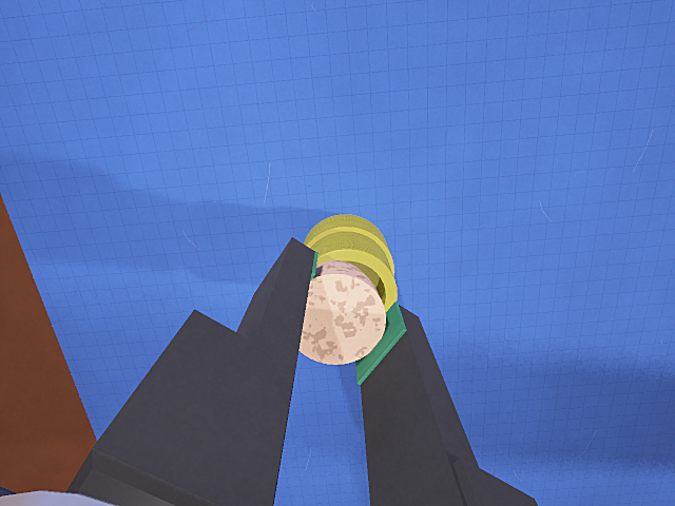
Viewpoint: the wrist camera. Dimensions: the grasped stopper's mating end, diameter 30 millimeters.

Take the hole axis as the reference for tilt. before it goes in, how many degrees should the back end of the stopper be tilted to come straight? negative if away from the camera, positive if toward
-2°

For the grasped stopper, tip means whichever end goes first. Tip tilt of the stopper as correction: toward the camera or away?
As correction, the tip should be tilted 2° toward the camera.

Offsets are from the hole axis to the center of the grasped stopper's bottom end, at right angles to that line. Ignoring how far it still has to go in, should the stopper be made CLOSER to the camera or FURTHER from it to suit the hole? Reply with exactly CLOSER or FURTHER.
FURTHER

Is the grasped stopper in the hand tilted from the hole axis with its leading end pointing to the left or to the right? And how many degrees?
0°
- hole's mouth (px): (346, 297)
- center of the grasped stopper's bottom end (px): (335, 291)
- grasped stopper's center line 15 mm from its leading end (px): (335, 309)
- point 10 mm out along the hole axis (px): (347, 309)
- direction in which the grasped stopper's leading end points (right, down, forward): [0.00, -0.30, 0.95]
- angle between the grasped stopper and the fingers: 2°
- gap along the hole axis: 6.4 mm
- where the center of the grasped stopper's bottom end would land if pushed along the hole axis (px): (335, 284)
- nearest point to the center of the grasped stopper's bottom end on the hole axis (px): (347, 304)
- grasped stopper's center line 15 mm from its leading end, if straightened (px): (335, 311)
